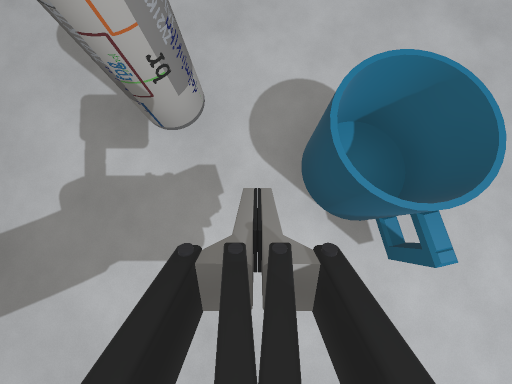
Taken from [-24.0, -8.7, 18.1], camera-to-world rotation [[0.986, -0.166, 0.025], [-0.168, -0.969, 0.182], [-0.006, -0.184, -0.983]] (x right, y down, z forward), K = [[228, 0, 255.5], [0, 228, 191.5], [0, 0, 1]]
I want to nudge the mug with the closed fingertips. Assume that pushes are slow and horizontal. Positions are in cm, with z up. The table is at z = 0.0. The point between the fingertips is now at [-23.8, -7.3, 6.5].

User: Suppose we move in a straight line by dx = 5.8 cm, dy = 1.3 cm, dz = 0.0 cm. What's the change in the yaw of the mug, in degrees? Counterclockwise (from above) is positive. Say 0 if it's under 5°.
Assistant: 0

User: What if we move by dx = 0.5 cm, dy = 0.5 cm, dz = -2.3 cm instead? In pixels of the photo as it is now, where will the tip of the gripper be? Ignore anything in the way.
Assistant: [263, 202]
